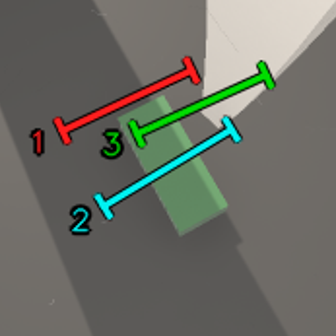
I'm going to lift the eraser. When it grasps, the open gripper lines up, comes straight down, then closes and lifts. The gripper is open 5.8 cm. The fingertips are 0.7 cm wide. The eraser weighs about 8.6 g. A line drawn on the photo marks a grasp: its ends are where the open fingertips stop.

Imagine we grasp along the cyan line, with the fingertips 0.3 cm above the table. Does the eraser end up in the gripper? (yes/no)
yes
